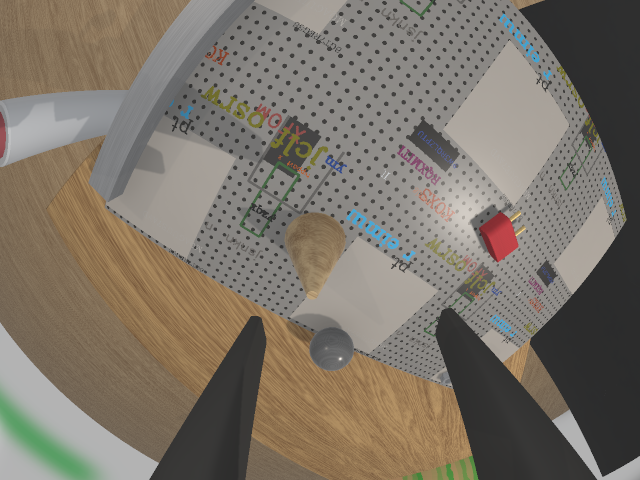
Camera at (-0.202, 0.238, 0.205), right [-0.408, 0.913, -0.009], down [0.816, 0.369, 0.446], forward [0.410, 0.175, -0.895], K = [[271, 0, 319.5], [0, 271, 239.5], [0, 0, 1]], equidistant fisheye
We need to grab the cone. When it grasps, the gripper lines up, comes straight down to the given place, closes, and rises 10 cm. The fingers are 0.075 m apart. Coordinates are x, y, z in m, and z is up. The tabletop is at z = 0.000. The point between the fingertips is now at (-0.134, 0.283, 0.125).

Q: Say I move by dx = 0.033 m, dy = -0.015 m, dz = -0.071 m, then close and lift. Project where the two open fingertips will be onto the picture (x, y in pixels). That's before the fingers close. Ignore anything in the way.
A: (248, 278) and (357, 276)

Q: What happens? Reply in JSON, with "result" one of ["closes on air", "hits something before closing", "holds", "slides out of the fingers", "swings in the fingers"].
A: {"result": "holds"}

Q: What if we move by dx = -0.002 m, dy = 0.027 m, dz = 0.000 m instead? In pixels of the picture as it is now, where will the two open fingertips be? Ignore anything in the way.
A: (325, 345) and (479, 331)

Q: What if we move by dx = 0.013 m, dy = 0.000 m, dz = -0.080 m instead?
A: (279, 257) and (387, 254)

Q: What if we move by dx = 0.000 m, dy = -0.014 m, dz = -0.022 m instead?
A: (244, 286) and (401, 282)

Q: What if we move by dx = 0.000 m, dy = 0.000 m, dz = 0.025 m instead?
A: (253, 376) and (458, 365)
